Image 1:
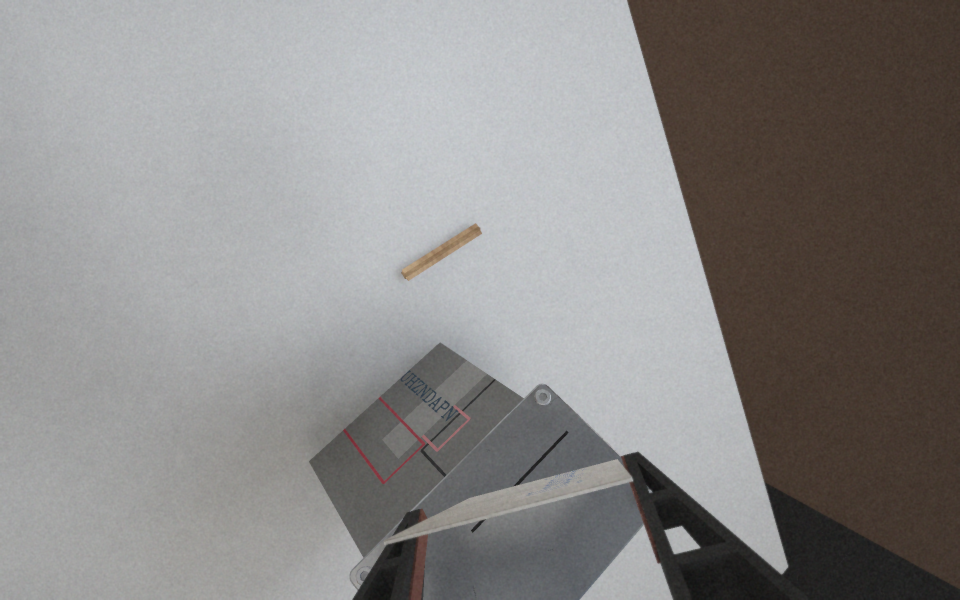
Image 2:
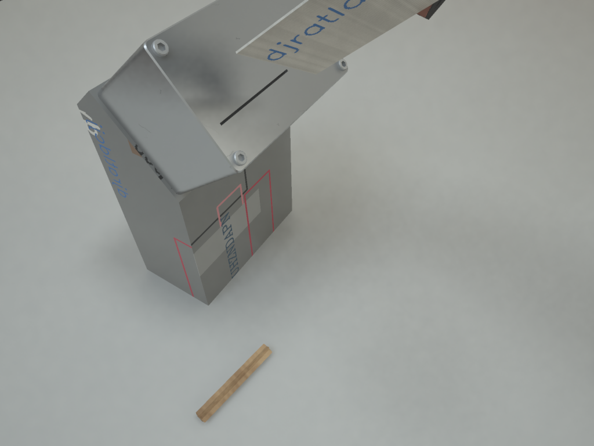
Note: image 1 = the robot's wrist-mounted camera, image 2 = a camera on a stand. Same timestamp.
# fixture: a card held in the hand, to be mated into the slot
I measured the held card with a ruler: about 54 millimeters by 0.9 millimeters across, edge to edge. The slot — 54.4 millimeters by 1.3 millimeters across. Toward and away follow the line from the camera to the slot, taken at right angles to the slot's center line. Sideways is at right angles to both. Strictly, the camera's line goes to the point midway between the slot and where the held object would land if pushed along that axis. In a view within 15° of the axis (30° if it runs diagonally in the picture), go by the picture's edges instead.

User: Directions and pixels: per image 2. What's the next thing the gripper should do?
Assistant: Tilt the card's rear end 13.8 degrees closer to the camera, pivoting on its tip. Turn it 30.5 degrees counterclockwise, as seen from its rear end. Shift the card 6.1 mm down in the image and 3.3 mm farther from the camera. Then push it straight in.
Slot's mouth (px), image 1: (521, 480)
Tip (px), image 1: (542, 480)
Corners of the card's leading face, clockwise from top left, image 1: (473, 497), (613, 460), (614, 462), (473, 499)
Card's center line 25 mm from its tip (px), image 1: (535, 486)
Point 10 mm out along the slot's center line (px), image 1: (522, 477)
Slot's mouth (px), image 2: (256, 95)
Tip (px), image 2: (280, 64)
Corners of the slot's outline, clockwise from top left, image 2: (221, 122), (285, 69), (287, 72), (222, 124)
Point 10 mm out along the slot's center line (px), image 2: (268, 88)
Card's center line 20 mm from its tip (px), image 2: (316, 40)
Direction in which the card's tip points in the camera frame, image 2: [-0.75, 0.28, 0.60]
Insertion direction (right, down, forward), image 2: [-0.64, 0.12, 0.75]
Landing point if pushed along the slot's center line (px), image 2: (245, 86)
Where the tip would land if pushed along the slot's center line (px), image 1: (537, 487)
